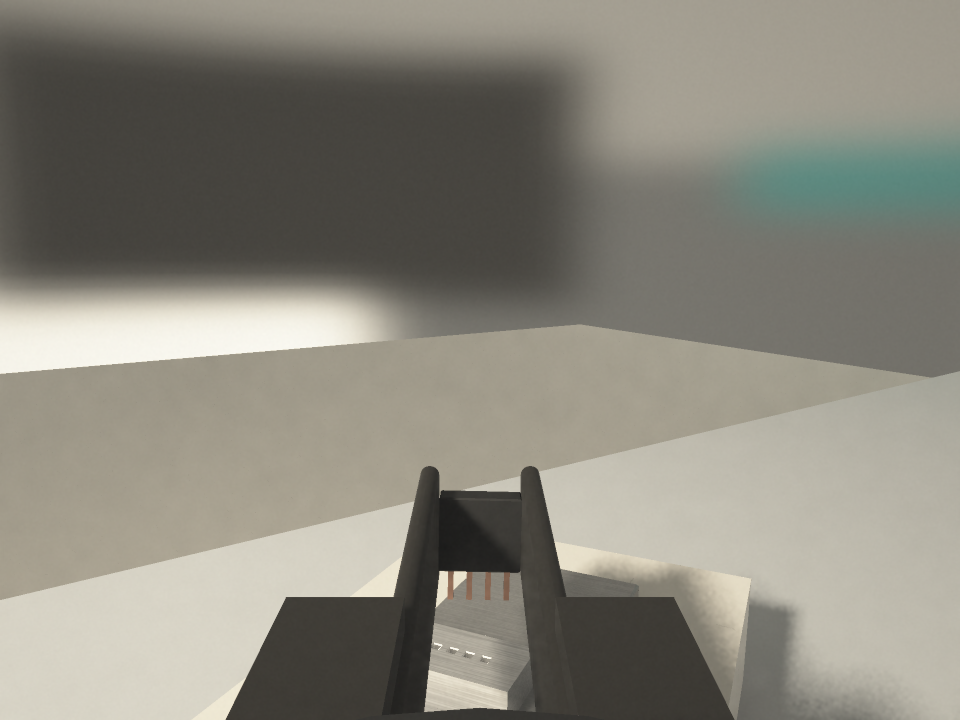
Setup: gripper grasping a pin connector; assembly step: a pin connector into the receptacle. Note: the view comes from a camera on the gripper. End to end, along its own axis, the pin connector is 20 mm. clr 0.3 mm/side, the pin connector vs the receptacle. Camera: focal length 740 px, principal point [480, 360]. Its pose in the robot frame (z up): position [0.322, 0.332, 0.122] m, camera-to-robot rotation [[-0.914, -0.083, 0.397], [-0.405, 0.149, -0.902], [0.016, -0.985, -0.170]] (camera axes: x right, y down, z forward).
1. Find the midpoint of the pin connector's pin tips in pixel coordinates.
[478, 598]
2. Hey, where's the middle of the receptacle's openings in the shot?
[460, 652]
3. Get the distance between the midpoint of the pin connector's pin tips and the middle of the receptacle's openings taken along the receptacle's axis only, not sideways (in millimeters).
12.0 mm
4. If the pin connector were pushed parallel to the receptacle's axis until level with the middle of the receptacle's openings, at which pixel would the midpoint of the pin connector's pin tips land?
[477, 657]
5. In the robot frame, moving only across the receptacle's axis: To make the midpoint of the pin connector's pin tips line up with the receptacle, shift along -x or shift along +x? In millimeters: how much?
+x, 3.6 mm
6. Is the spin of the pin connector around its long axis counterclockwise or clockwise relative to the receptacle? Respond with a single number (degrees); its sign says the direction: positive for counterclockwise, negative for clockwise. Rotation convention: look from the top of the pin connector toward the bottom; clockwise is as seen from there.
24
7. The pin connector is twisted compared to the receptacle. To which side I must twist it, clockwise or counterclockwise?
Clockwise
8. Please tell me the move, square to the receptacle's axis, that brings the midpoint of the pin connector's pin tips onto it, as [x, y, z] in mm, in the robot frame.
[3.6, 0.0, 0.0]
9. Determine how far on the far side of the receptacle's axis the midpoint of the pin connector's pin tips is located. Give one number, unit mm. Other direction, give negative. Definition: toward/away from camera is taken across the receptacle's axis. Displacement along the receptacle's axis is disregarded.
-1.5
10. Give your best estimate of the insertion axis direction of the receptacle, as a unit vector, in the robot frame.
[0.00, 0.00, -1.00]
